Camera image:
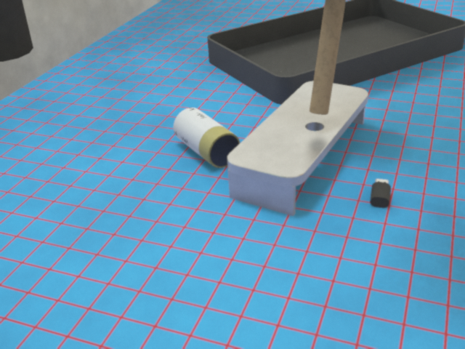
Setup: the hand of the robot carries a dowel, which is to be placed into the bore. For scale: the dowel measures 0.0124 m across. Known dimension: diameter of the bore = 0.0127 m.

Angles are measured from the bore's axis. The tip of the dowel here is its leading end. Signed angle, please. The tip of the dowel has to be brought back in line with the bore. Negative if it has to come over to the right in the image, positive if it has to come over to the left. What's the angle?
-6°
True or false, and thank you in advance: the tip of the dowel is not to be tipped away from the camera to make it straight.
False
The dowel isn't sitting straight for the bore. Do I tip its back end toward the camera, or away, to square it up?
Toward
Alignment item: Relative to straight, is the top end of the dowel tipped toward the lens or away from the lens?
The top end is tipped 18° away from the lens.
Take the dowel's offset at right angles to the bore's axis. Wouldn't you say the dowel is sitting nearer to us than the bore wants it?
Yes
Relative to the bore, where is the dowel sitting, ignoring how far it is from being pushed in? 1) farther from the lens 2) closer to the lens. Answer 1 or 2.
2
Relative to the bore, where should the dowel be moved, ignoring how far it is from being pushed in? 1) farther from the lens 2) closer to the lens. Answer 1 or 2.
1
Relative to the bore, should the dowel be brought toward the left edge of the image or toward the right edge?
It should be brought toward the left edge.
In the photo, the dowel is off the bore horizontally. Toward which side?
The right side
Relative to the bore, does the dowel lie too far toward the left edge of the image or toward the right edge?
It lies too far toward the right edge.
